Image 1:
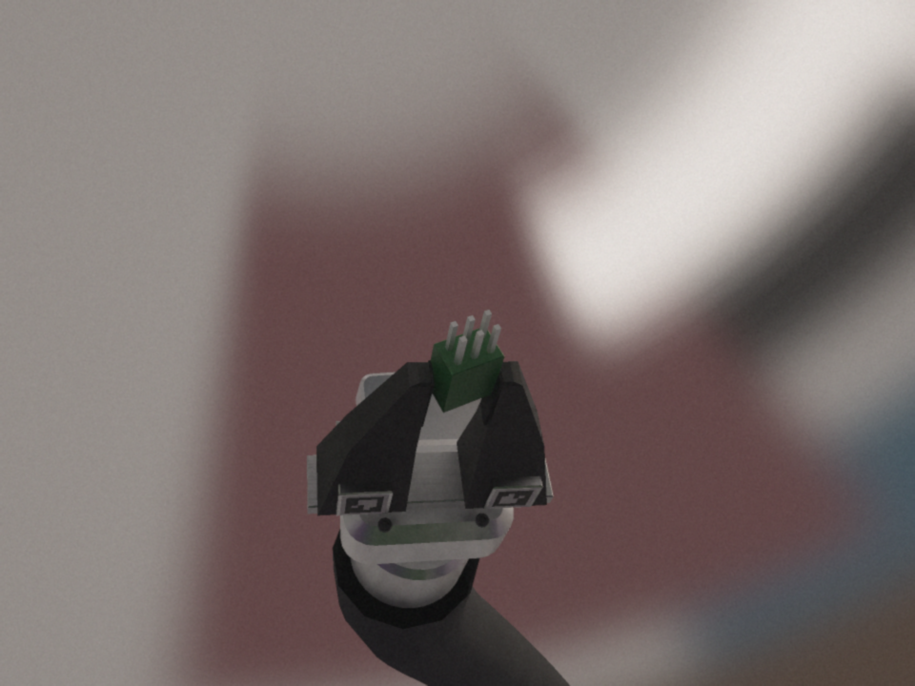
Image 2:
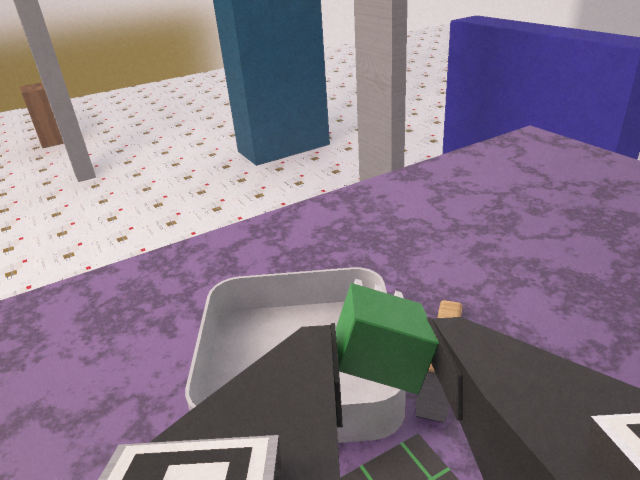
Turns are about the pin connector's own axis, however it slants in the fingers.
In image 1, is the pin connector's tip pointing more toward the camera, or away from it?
Toward

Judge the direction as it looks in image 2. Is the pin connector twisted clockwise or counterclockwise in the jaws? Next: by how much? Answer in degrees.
21° clockwise

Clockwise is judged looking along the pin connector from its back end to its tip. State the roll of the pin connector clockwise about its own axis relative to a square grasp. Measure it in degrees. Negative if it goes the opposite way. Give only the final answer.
+21

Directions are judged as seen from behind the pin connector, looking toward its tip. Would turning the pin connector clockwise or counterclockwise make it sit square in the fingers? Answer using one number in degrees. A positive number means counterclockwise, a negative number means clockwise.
+21
